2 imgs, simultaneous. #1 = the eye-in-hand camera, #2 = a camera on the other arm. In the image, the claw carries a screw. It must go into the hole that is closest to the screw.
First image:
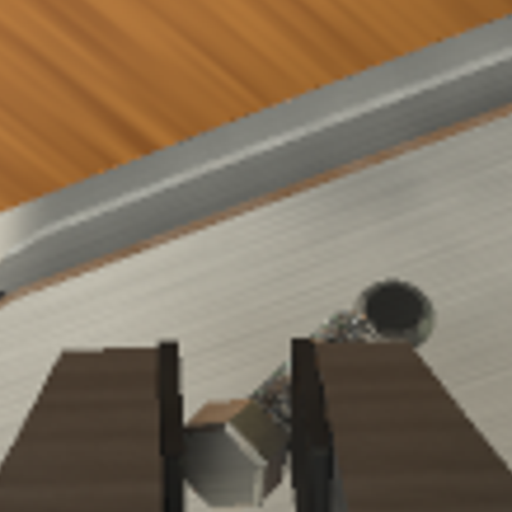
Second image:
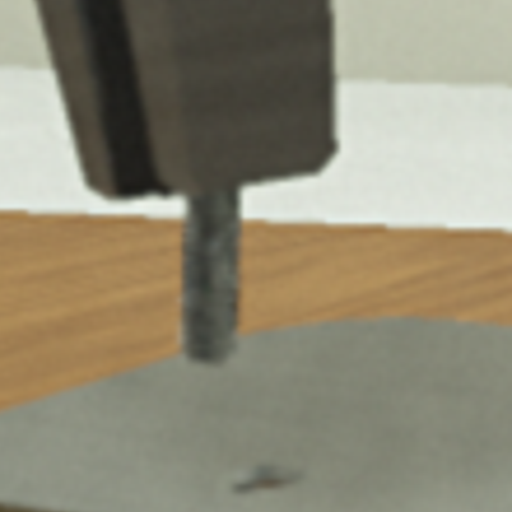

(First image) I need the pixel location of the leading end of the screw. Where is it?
[352, 334]
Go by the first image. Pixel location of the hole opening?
[393, 317]
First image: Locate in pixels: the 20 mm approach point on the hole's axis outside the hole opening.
[379, 452]
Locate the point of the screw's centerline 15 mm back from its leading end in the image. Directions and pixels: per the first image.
[258, 428]
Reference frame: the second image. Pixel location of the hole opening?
[260, 477]
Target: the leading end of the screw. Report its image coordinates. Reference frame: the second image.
[208, 351]
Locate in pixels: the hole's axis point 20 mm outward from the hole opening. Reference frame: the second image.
[231, 191]
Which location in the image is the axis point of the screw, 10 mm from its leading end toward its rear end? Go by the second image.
[212, 224]
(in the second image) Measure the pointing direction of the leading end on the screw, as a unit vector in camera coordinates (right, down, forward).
[-0.05, 0.88, 0.47]
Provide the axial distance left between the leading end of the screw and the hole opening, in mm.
9.9
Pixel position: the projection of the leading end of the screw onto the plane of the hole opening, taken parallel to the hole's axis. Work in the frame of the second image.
[223, 495]
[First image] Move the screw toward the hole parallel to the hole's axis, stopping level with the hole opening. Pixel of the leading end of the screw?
[360, 273]
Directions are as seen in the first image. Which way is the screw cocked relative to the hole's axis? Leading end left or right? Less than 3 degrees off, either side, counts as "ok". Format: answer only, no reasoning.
Right
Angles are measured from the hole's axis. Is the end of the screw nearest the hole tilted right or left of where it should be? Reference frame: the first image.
right
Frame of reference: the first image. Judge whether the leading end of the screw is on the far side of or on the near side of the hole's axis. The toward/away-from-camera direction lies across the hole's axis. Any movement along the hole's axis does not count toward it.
Near side
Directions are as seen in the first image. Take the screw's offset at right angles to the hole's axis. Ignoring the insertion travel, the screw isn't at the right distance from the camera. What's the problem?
It's too close to the camera.
